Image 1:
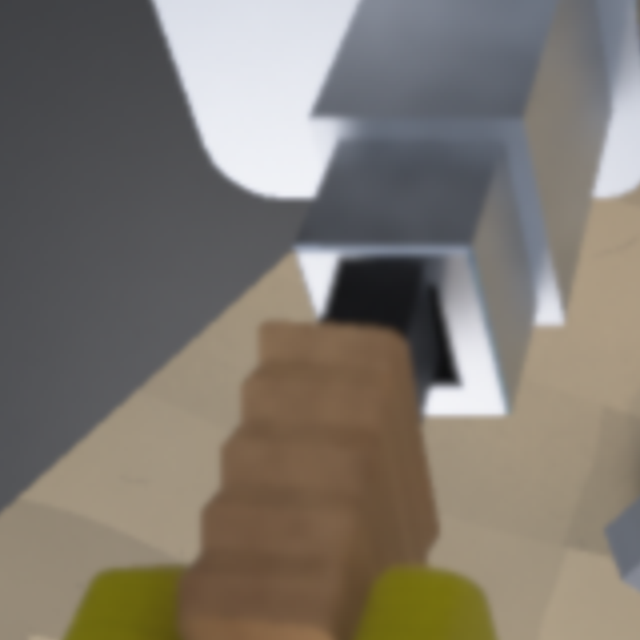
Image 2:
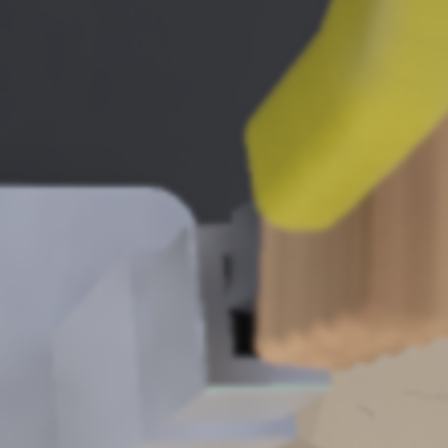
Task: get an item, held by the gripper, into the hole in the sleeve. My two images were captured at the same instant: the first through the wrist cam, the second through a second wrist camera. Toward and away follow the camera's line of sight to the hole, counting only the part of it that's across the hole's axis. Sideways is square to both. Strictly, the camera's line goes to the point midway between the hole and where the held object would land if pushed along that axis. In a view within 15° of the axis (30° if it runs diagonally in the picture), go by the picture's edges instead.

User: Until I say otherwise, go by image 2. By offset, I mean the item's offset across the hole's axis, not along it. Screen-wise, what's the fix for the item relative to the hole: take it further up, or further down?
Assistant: Take it further down on the screen.

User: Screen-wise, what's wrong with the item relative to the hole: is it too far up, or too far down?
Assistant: It's too far up on the screen.

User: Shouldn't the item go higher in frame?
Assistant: No

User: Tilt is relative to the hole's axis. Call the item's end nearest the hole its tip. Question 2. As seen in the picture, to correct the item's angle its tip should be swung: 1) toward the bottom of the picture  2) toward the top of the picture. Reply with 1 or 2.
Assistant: 1

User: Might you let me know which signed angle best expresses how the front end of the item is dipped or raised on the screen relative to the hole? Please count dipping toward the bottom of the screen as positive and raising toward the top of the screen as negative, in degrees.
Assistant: -7°

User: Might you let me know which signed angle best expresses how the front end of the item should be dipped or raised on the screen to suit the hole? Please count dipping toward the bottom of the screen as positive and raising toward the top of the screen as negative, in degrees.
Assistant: +7°

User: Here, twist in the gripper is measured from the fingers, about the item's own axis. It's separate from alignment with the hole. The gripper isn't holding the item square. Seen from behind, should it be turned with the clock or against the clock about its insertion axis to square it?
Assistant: It should be turned against the clock.

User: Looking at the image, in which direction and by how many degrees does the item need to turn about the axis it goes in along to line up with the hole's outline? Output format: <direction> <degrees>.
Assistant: counterclockwise 7

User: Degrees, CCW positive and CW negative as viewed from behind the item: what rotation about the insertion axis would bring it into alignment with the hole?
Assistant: 7°

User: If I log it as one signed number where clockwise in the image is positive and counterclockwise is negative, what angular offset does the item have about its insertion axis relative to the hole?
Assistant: 7°
